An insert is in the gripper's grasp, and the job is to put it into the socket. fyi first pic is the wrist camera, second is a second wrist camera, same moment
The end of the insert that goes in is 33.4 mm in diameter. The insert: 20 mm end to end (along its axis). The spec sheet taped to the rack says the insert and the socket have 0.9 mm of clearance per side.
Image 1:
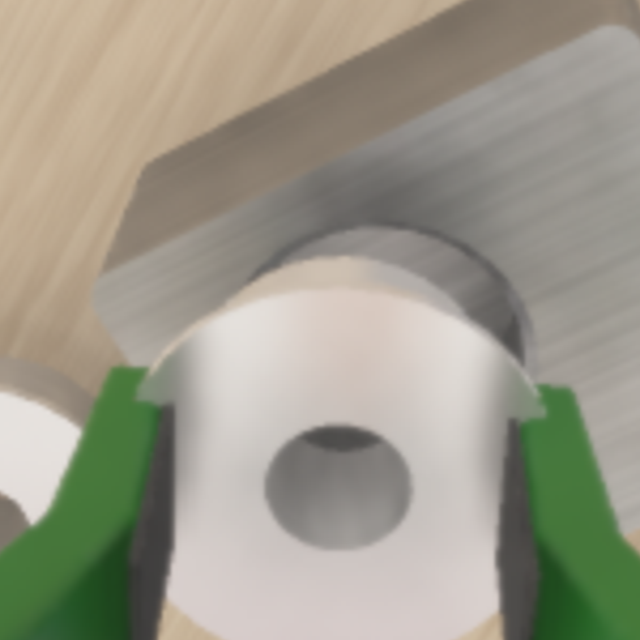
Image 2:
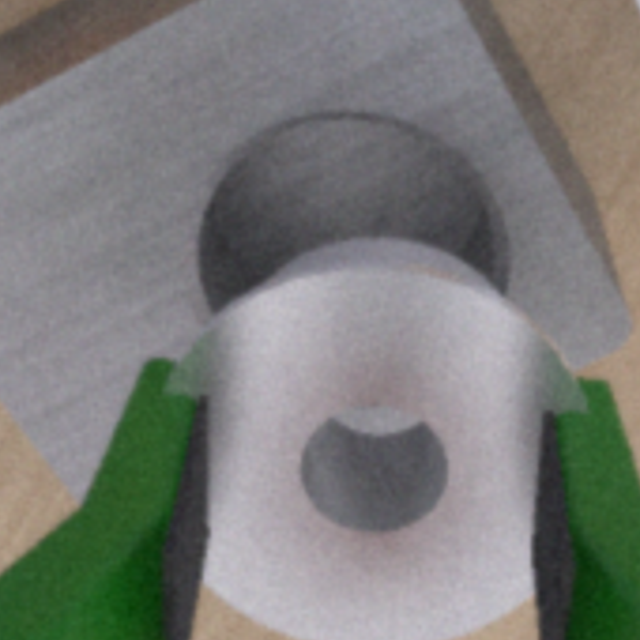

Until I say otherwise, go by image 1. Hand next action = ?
Move the insert 0.0040 m right and 0.0052 m away from the camera. Then push it straight in.
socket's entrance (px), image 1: (379, 367)
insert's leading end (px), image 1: (343, 393)
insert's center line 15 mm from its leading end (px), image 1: (340, 461)
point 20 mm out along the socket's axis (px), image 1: (373, 449)
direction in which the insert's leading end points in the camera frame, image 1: [-0.04, -0.47, 0.88]
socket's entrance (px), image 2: (346, 265)
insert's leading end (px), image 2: (378, 375)
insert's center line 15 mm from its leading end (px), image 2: (375, 443)
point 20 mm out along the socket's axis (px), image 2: (346, 344)
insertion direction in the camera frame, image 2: [-0.07, -0.48, 0.88]
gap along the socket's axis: 0.0171 m
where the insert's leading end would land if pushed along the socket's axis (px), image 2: (377, 307)
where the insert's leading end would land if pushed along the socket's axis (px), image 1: (350, 326)
